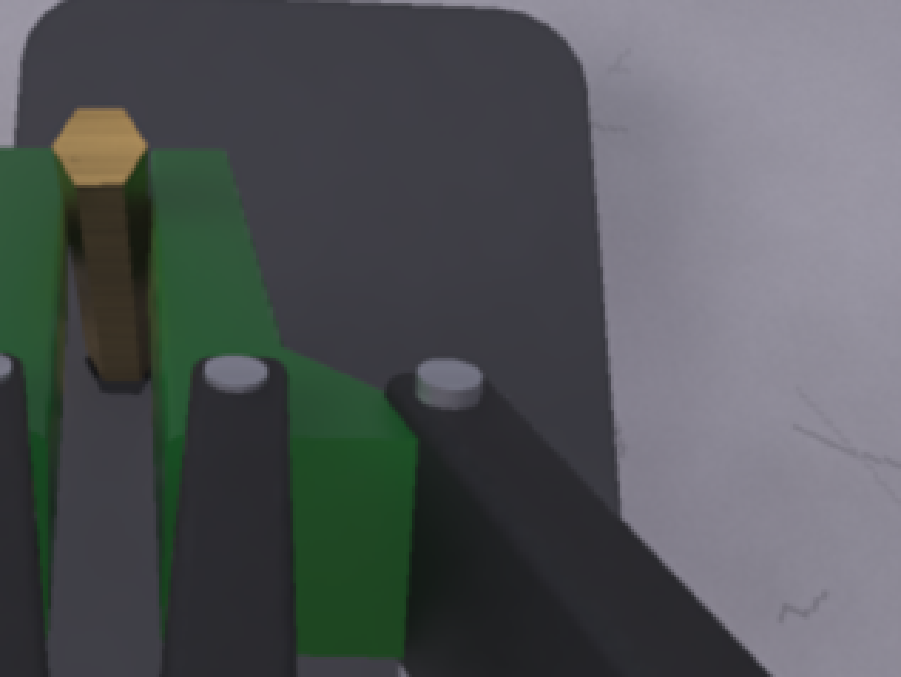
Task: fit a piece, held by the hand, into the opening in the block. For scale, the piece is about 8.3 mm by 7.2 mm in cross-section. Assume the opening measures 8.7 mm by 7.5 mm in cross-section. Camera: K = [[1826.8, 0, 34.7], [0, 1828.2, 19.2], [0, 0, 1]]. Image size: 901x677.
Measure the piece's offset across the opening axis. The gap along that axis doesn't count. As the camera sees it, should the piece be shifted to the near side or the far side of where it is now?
the near side
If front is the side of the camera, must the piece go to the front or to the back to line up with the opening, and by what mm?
To the front, 1 mm.
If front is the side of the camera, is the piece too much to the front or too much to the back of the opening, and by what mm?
Too much to the back, 1 mm.
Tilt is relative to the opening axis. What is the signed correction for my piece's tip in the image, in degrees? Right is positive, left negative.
-3°
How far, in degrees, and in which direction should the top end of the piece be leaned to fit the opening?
3° to the right
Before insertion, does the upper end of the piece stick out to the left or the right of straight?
left
